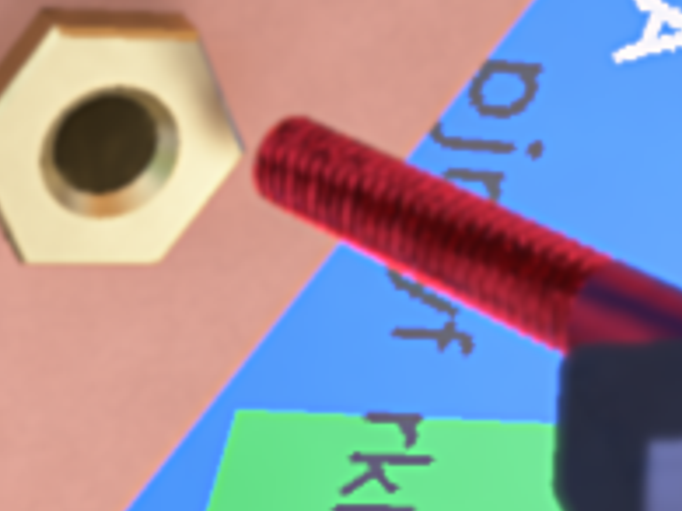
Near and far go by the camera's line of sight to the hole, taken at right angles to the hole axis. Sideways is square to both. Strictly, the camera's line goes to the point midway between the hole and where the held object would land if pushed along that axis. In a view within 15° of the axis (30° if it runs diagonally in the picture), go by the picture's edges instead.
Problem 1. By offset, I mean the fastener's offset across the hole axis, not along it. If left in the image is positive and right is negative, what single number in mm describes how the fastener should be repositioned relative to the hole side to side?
+7.0 mm
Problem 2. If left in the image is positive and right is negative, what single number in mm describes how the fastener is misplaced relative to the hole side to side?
-7.0 mm
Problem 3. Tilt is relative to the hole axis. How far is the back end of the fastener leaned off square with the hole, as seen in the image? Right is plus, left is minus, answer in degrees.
19°
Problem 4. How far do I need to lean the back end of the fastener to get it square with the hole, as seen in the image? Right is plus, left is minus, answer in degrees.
-19°
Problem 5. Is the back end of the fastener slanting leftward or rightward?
It slants rightward.
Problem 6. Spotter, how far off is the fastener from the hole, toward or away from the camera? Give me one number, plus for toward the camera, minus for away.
-5.0 mm
